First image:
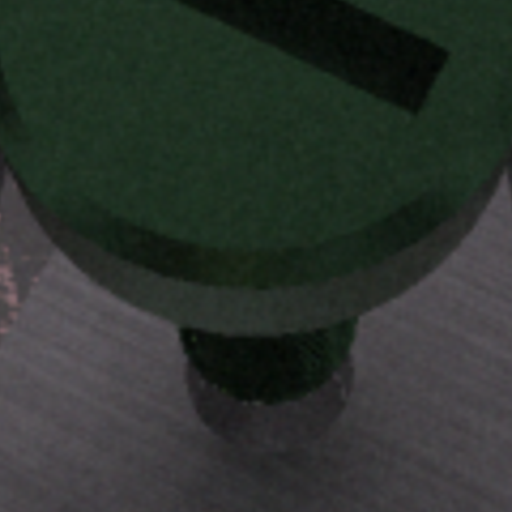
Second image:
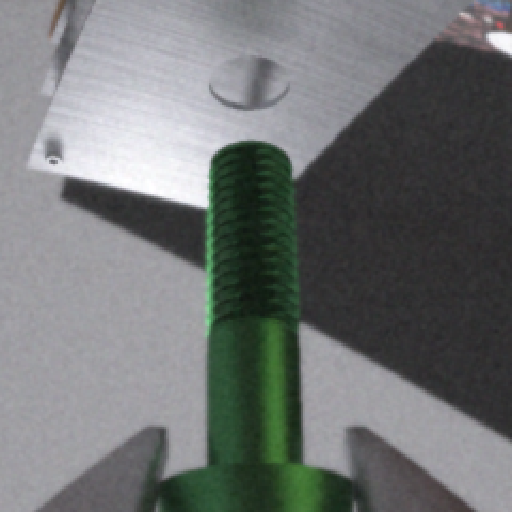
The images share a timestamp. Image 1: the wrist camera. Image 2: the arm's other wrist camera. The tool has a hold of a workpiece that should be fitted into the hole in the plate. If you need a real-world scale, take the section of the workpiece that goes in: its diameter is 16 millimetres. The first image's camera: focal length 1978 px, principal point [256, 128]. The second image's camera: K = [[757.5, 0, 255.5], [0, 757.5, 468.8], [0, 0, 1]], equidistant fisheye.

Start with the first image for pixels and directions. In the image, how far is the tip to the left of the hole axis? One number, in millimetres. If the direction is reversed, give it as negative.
-0.1
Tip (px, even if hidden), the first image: [267, 319]
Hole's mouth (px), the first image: [269, 368]
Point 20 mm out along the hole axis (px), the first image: [266, 323]
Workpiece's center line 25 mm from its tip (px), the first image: [264, 245]
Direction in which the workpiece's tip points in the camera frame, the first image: [0.01, 0.32, 0.95]
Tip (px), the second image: [250, 164]
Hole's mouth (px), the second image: [249, 84]
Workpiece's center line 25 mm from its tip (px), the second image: [252, 277]
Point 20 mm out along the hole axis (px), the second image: [250, 158]
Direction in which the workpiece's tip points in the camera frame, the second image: [-0.01, -0.96, 0.26]
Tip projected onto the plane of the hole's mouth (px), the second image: [249, 84]
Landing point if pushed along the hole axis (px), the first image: [270, 368]
